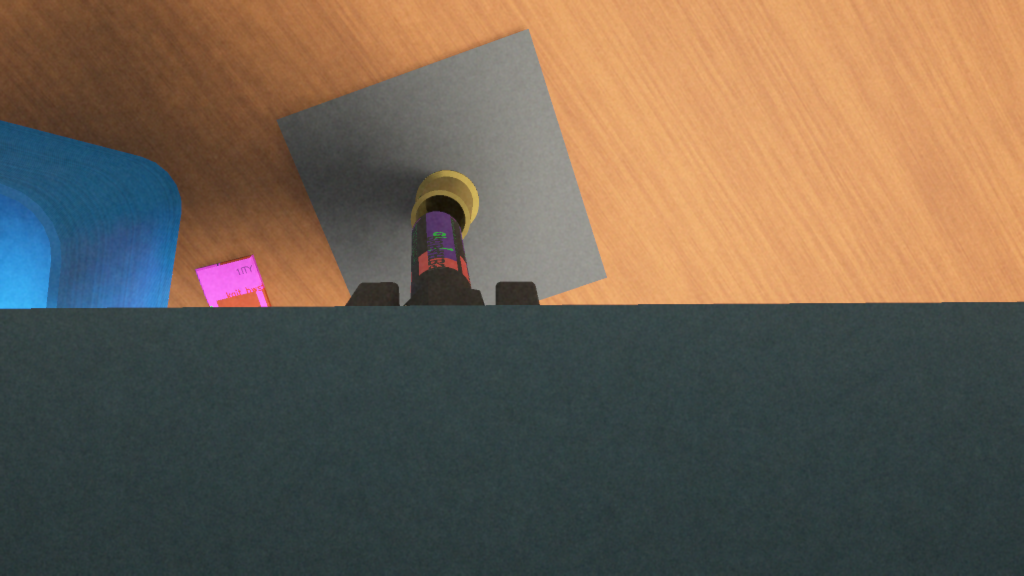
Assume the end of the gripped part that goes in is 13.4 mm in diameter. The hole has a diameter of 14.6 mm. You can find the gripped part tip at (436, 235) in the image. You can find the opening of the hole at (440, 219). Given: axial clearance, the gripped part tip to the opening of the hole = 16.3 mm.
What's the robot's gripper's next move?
Swing the gripped part's tail end 6° to the left and 8° toward the top of the picture, pivoting on its tip. Move the gripped part 1.3 mm toward the top of the picture. Then push it straight in.
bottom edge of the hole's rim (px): (441, 244)
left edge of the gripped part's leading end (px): (411, 236)
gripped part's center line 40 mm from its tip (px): (441, 295)
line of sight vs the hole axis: 11°
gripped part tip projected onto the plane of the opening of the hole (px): (440, 224)
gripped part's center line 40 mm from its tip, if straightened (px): (422, 272)
